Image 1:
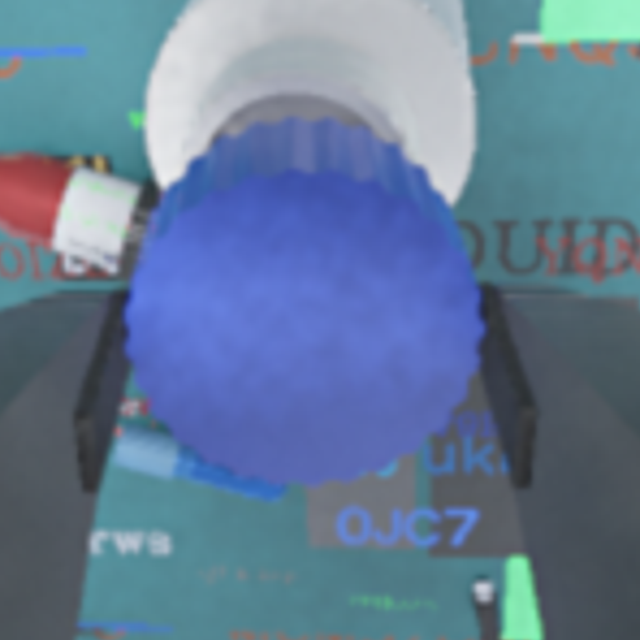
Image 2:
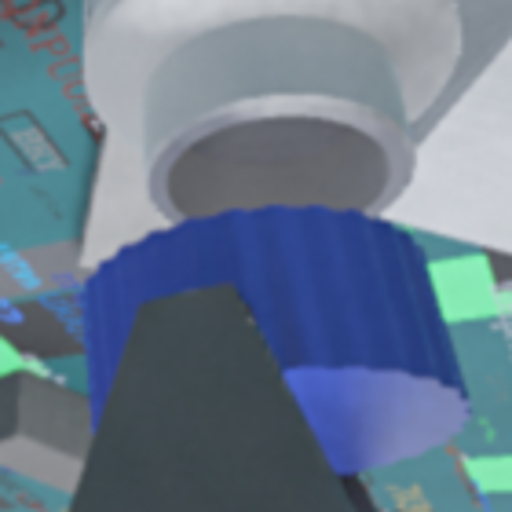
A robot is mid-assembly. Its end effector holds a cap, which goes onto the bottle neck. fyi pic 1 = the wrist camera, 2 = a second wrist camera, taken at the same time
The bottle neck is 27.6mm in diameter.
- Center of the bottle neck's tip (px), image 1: [296, 188]
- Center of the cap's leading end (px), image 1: [302, 271]
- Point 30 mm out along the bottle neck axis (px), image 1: [268, 324]
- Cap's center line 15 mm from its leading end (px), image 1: [303, 336]
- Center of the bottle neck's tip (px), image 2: [274, 182]
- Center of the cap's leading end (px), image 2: [245, 288]
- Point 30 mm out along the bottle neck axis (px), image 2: [305, 449]
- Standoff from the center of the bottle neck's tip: 11.7 mm
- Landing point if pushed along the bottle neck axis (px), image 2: [237, 197]
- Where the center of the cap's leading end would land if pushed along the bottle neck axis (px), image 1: [310, 223]

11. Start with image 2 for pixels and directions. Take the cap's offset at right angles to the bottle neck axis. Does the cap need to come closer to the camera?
Yes.

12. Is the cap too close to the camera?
No.

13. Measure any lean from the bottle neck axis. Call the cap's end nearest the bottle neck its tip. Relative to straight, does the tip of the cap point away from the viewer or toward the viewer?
toward

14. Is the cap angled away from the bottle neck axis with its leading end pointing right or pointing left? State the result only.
Left

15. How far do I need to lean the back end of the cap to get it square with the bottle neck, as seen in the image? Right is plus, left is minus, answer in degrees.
-5°

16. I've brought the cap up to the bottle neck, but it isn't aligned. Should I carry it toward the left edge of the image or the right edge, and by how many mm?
The right edge, 3.9 mm

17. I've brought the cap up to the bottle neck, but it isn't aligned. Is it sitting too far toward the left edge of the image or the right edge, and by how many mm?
The left edge, 3.9 mm

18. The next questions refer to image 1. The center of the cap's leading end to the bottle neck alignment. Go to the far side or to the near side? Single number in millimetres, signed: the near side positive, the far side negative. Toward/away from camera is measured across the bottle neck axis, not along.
4.0

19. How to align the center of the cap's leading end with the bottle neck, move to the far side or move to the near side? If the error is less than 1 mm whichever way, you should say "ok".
Near side
